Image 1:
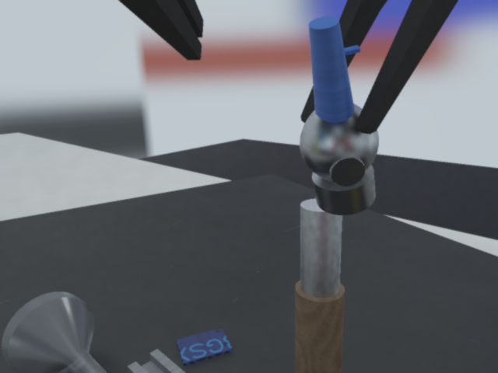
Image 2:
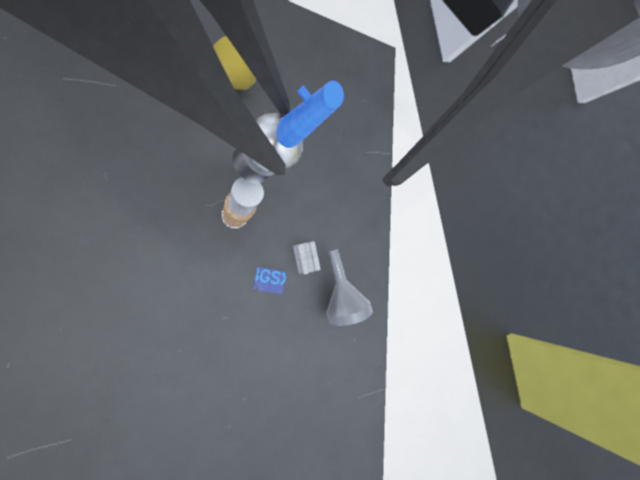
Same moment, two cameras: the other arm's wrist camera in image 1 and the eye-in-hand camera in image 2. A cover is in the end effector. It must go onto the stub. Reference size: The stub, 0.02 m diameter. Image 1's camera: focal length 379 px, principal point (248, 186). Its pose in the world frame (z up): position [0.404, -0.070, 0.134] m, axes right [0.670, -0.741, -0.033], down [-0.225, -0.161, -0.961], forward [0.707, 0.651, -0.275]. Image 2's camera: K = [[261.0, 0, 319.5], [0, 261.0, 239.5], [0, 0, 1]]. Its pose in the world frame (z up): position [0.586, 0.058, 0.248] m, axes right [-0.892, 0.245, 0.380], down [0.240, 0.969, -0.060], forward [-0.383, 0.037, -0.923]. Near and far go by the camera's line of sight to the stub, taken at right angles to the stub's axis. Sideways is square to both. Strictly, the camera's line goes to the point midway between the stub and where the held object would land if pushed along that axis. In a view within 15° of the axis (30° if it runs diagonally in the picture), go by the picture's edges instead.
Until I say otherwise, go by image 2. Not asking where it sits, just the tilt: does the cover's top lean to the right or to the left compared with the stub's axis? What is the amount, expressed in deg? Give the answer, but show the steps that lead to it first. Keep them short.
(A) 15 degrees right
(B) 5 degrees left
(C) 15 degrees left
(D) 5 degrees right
Leading end at (251, 164)
50 mm back along its center line: (299, 123)
If it were straight, that would be at (266, 128)
The difference has a component of 28.3 px to the right
At about 2.21 px/mm, that's 28.3 / 2.21 = 12.8 mm
Its top leans asin(12.8 / 50) = 15° that way, so its leading end points to the left
Answer: A
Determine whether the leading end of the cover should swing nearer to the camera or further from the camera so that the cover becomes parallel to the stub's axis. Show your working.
Leading end at (251, 164)
50 mm back along its center line: (299, 123)
If it were straight, that would be at (266, 128)
The difference has a component of 24.8 px further from the camera
At about 1.91 px/mm, that's 24.8 / 1.91 = 13.0 mm
Its top leans asin(13.0 / 50) = 15° that way, so its leading end points nearer to the camera
Answer: further
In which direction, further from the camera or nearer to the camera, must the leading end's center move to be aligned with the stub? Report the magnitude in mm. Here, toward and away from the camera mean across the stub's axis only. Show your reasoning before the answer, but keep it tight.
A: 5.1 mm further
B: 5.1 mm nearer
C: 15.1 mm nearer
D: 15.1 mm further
Image 2: leading end at (251, 164), stub at (248, 191)
Image 1: leading end at (345, 197), stub at (321, 204)
Let g be the gap along the axis, d the offset away from image 2's camera, and s the offset to the right in image 2
s ≈ -5.2 mm
In image 2 it looks 16.3 mm out along the axis: 0.26 g + 0.96 d + 0.05 s = 16.3
In image 1 it looks 3.7 mm out along the axis: 0.95 g - 0.3 d - 0.11 s = 3.7
Solving: g = 8.1 mm, d = 15.1 mm
Answer: C
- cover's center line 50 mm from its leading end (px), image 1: (331, 90)
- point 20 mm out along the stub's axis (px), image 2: (252, 183)
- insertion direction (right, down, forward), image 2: [-0.38, 0.06, 0.92]
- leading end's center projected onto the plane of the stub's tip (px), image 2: (249, 168)
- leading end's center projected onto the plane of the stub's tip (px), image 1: (344, 214)
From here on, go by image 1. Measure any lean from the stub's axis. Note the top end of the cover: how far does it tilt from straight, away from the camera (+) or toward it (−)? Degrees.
-20°
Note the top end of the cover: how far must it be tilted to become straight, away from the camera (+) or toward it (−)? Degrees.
20°
